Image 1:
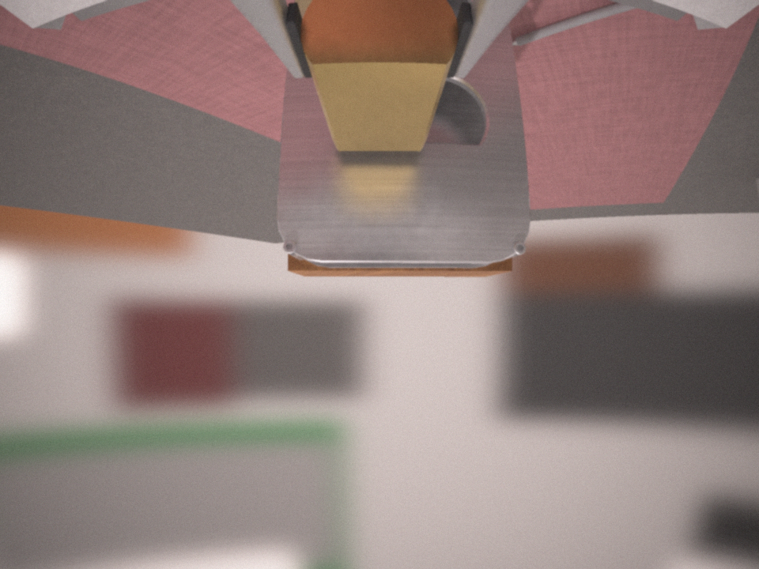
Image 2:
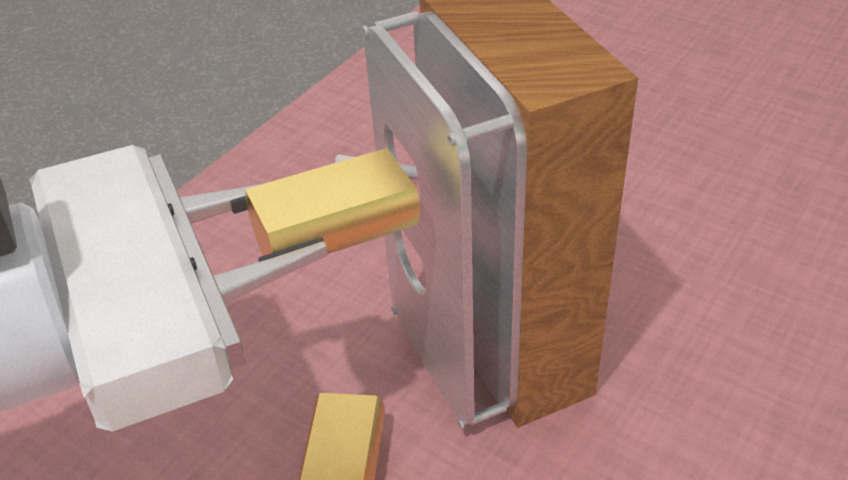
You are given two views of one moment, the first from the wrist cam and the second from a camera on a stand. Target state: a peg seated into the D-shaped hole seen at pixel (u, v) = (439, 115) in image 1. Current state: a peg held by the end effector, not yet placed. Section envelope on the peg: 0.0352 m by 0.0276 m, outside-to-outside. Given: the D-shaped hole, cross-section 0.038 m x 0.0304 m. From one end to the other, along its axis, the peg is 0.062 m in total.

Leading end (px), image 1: (379, 124)
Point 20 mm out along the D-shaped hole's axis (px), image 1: (448, 91)
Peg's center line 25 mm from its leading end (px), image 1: (379, 94)
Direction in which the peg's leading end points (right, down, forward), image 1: [0.00, 0.00, 1.00]
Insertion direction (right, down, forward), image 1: [-0.01, 0.04, 1.00]
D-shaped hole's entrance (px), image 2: (401, 164)
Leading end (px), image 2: (402, 186)
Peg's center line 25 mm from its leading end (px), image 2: (346, 203)
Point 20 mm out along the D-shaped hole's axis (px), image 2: (359, 178)
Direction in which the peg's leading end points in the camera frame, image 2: [0.91, -0.30, 0.30]
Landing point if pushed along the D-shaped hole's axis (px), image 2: (422, 179)
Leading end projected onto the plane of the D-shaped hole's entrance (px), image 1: (379, 134)

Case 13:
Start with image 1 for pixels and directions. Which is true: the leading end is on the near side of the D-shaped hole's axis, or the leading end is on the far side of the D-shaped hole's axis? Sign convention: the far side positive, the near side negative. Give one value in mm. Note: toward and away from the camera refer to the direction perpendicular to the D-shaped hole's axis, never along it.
-13.4

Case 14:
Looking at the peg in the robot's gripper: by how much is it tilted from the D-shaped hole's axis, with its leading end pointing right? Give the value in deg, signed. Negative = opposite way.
0

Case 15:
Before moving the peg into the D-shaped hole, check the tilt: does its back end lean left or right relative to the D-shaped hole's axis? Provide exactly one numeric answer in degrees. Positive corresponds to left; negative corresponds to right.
0

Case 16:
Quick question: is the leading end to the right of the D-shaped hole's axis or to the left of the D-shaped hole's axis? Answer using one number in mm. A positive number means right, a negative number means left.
-21.2

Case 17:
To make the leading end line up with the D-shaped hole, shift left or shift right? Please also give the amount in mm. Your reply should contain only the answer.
Right, 21.2 mm

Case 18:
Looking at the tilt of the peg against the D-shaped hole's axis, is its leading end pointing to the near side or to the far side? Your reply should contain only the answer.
Far side

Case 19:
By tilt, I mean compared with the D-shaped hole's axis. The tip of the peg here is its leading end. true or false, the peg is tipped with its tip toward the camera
false
